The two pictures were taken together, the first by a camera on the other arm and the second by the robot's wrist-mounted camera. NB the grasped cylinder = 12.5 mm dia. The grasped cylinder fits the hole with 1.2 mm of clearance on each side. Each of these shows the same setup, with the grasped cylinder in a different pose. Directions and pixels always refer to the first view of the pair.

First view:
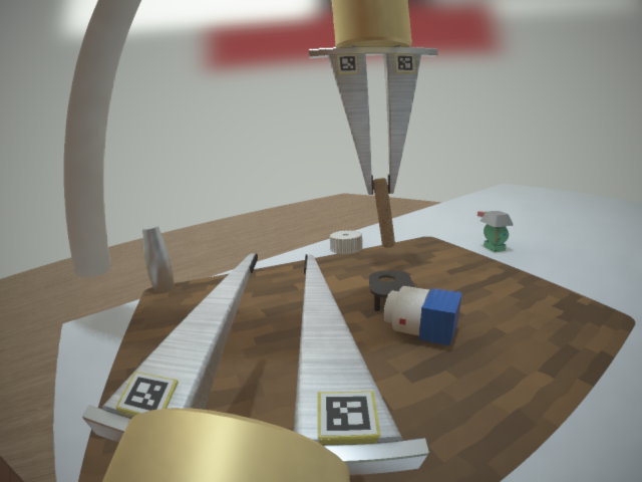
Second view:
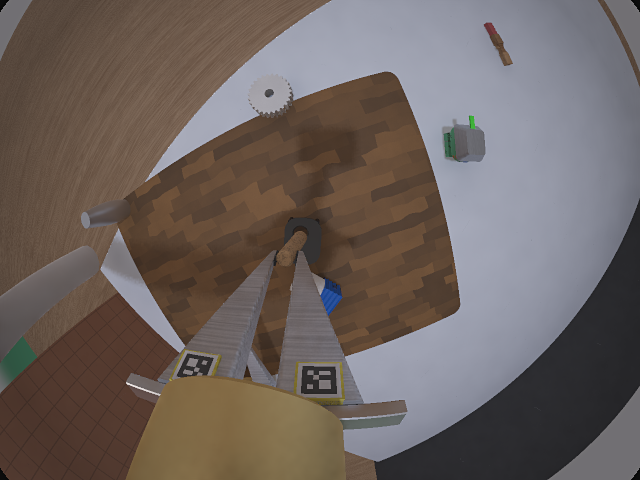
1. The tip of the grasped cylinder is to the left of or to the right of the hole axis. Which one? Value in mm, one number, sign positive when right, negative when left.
1.5
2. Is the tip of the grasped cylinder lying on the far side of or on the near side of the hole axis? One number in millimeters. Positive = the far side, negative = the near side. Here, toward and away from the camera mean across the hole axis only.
4.7
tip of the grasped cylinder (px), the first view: (388, 245)
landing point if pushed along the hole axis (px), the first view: (388, 275)
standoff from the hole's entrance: 30.0 mm

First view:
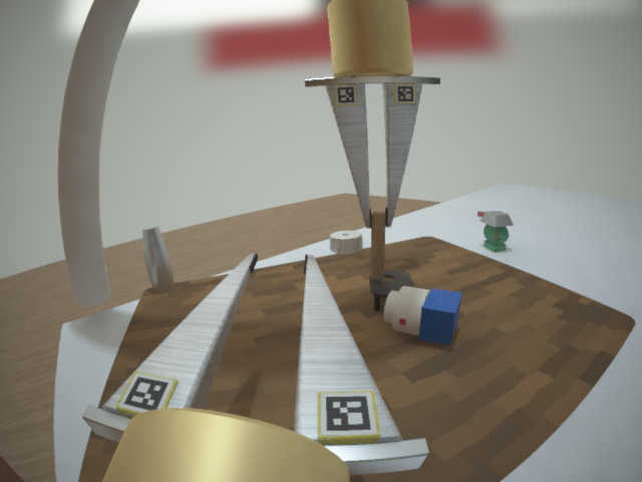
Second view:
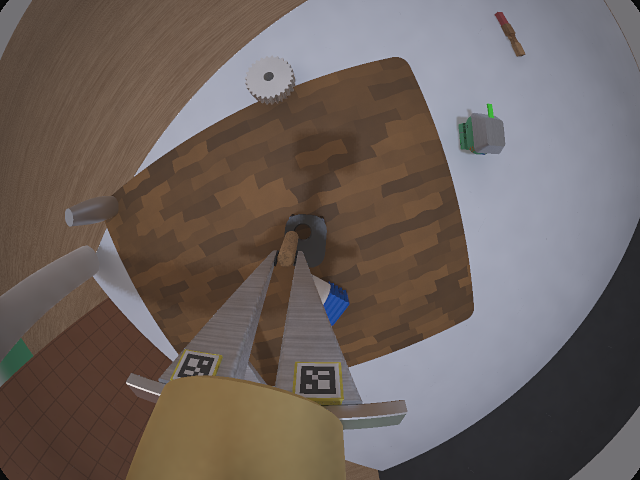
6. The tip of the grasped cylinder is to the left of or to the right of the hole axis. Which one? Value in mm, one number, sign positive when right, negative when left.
-9.6
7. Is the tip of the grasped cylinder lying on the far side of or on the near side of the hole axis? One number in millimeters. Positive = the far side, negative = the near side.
-5.7
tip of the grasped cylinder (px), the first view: (376, 278)
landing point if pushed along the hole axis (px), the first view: (376, 280)
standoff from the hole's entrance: 1.6 mm

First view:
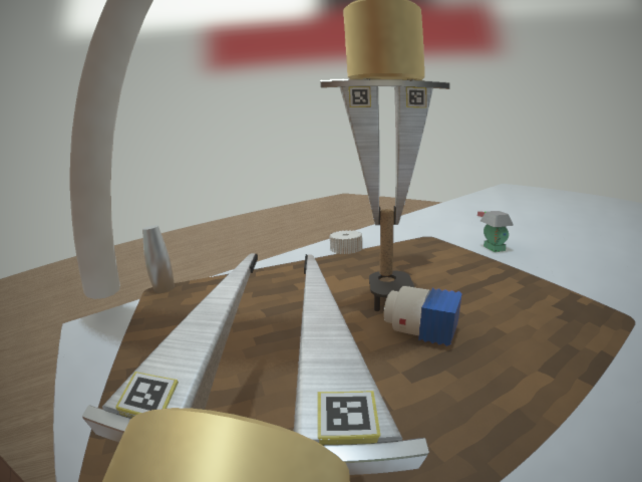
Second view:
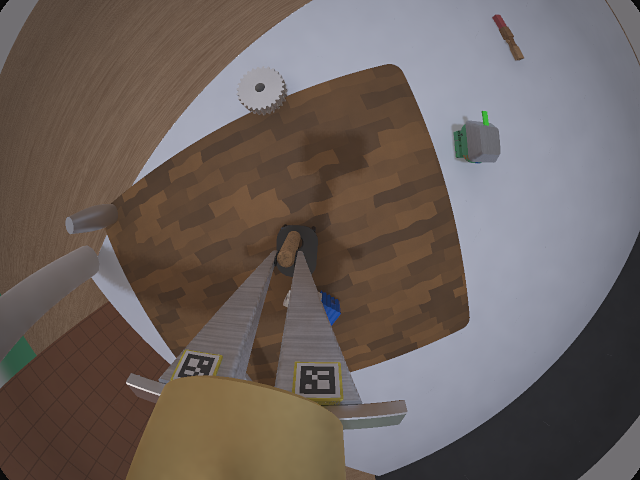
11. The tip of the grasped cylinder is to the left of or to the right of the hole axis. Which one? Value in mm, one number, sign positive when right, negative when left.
-1.0
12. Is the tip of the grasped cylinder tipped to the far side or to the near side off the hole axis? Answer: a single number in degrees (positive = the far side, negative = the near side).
0
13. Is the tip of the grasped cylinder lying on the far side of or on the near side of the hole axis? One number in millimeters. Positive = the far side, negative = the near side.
6.0
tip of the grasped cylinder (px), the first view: (386, 274)
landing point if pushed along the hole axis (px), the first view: (386, 275)
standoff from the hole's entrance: 1.1 mm

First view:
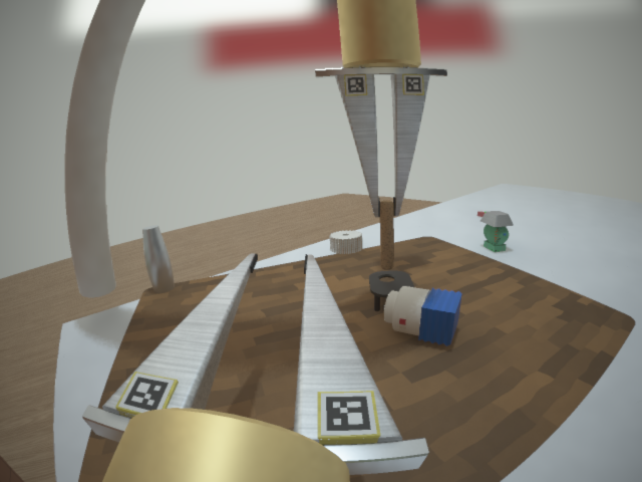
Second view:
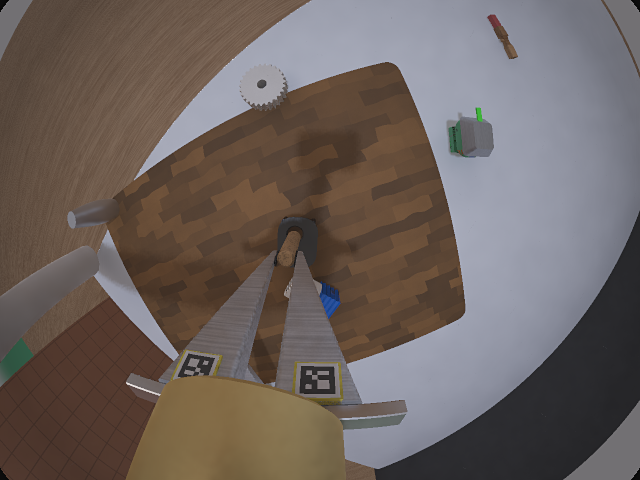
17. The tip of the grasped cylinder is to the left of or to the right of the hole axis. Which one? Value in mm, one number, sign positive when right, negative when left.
0.0
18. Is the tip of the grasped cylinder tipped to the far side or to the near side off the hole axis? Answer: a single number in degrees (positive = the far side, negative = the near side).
0
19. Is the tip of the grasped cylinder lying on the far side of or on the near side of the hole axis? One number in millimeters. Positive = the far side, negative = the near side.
0.0
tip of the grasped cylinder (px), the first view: (387, 267)
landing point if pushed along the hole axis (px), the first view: (387, 277)
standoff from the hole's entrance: 10.1 mm
